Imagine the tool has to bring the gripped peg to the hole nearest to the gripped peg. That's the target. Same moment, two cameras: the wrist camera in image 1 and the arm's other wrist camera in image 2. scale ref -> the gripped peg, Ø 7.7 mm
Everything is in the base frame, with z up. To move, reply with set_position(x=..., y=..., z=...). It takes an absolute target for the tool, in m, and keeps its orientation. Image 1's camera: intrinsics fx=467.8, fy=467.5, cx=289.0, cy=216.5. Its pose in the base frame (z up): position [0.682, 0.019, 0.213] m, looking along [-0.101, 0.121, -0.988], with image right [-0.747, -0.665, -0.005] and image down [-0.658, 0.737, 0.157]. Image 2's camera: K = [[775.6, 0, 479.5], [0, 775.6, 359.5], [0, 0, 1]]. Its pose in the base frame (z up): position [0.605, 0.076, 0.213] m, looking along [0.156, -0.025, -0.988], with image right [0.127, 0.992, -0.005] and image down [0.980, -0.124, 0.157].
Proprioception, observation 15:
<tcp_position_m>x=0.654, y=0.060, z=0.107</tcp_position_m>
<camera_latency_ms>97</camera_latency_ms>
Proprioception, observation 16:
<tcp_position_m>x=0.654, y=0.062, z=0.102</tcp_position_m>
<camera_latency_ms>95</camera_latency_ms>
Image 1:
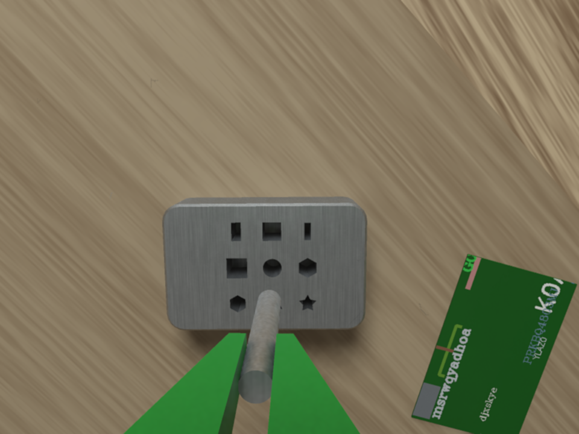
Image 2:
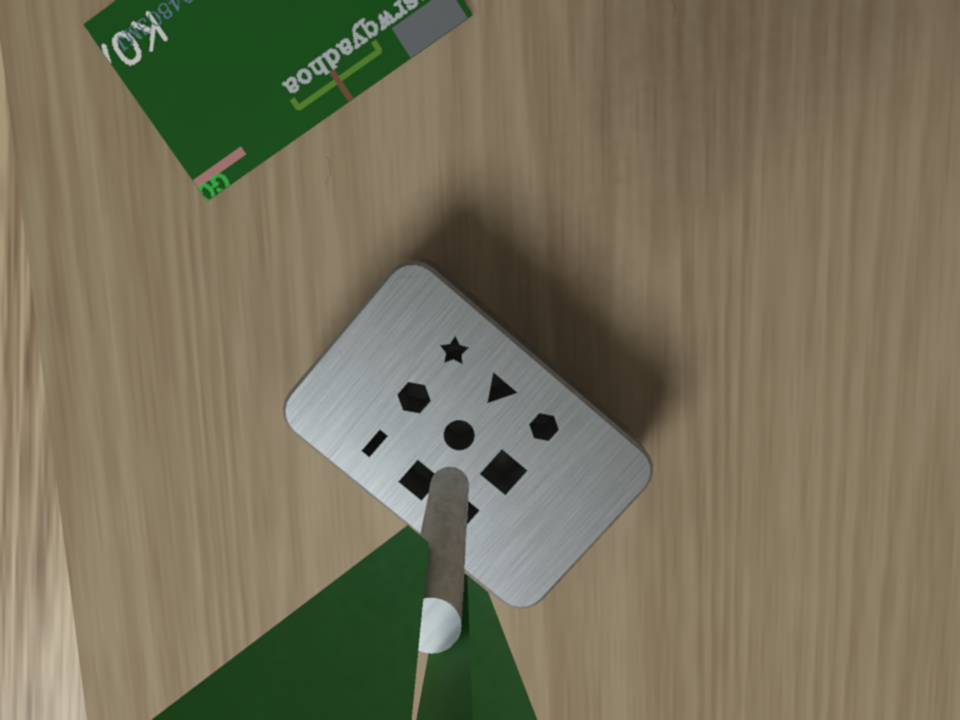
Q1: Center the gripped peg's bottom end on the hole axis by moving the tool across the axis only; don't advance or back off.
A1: set_position(x=0.655, y=0.062, z=0.102)

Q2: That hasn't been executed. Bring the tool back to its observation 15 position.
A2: set_position(x=0.654, y=0.060, z=0.107)

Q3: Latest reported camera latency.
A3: 95 ms
